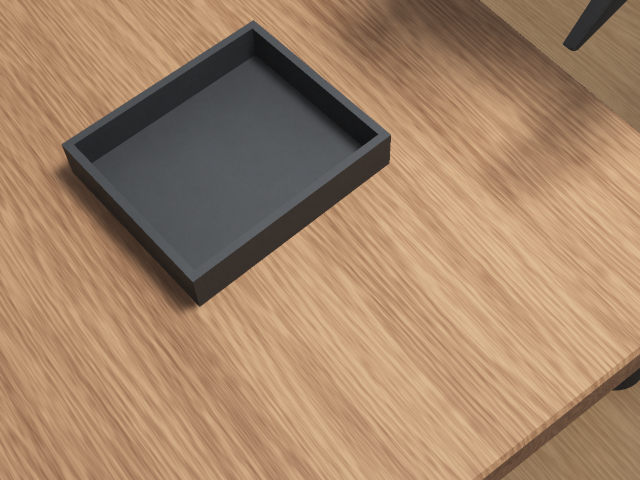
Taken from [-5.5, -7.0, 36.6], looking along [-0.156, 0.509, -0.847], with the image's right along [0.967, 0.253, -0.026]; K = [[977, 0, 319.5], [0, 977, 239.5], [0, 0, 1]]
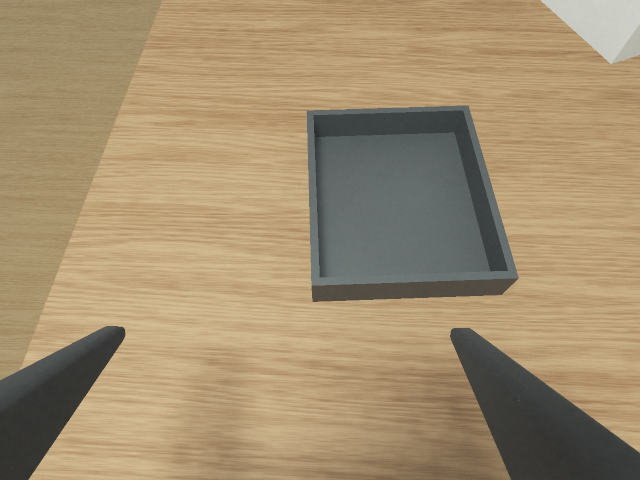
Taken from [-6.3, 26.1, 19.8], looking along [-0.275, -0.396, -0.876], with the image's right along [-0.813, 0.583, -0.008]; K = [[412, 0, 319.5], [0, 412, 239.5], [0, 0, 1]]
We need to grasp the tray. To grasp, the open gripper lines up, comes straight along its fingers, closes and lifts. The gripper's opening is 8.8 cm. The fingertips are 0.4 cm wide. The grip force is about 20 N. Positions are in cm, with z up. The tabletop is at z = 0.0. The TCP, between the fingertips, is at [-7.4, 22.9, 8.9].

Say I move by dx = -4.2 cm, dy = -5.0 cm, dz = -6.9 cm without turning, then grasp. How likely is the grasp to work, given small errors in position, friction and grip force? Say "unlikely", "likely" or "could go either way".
could go either way

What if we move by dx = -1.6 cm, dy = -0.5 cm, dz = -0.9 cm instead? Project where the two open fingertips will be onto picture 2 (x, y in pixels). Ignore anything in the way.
[181, 296] and [468, 297]

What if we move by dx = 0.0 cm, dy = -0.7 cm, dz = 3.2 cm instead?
[47, 262] and [464, 263]
